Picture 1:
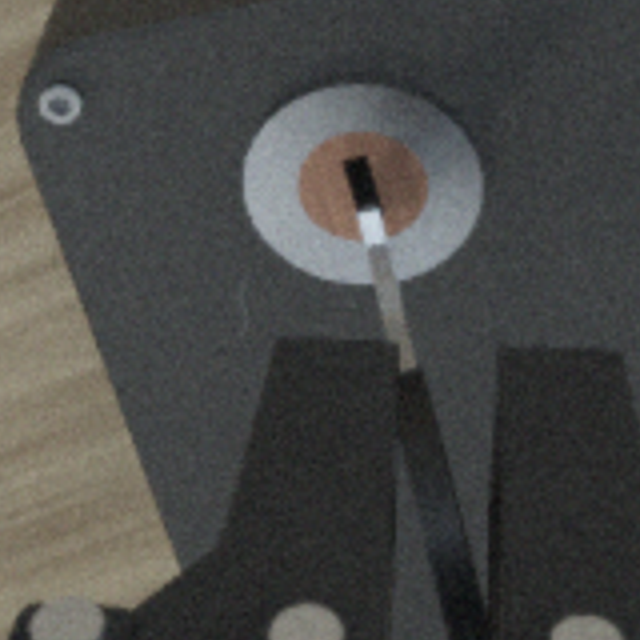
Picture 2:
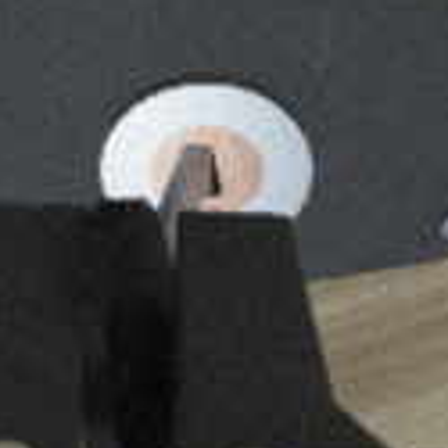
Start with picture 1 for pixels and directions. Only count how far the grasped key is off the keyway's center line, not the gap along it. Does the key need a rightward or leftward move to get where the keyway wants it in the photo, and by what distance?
Leftward, 1 mm

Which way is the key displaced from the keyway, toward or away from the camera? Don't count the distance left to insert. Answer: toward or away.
away

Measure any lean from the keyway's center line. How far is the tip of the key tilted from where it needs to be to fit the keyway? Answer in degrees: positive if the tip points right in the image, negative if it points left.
-13.3°

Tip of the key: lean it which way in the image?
Right

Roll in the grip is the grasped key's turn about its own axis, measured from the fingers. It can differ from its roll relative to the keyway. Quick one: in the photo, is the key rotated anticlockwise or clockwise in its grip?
It's rotated anticlockwise in its grip.

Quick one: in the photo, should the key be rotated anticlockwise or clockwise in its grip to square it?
It should be rotated clockwise in its grip.

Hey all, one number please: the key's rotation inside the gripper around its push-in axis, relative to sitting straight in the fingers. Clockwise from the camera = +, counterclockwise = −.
-11.3°

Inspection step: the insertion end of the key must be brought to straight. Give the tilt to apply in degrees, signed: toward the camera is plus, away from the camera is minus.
-9.3°
